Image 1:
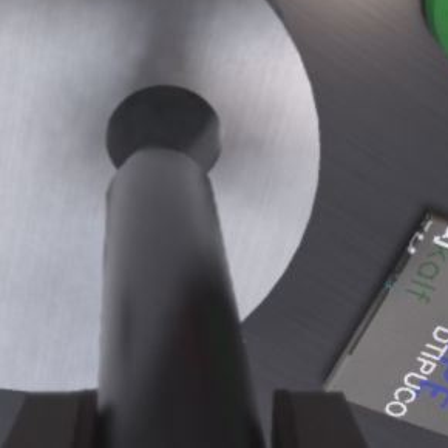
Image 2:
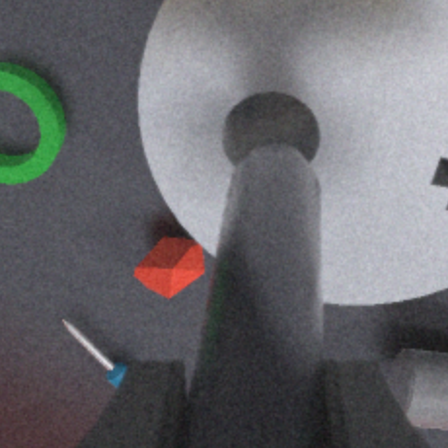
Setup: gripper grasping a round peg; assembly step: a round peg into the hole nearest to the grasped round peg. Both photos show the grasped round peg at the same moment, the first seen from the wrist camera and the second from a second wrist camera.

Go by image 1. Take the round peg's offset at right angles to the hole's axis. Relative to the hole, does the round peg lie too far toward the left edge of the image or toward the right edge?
It lies too far toward the left edge.
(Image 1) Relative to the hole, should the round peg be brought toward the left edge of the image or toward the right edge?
It should be brought toward the right edge.
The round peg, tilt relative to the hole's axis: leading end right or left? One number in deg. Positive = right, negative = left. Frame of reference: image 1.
-3
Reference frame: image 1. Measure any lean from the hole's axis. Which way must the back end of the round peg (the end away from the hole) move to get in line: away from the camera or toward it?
Away from the camera
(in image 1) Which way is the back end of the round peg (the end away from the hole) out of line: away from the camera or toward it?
Toward it
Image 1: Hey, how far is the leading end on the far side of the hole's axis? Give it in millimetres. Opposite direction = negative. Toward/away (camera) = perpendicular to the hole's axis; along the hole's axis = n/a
0
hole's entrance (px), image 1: (164, 139)
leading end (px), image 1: (157, 171)
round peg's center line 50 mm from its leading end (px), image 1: (175, 387)
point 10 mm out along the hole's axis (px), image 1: (164, 166)
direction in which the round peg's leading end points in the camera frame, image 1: [-0.07, -0.31, 0.95]
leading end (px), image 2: (276, 163)
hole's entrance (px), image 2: (270, 137)
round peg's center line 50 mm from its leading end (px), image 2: (261, 345)
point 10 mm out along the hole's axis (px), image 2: (270, 160)
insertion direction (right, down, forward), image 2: [0.02, -0.36, 0.93]
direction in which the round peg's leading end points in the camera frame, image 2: [0.07, -0.38, 0.92]
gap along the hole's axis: 12 mm
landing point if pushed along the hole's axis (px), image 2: (276, 137)
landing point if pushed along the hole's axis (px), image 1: (158, 139)
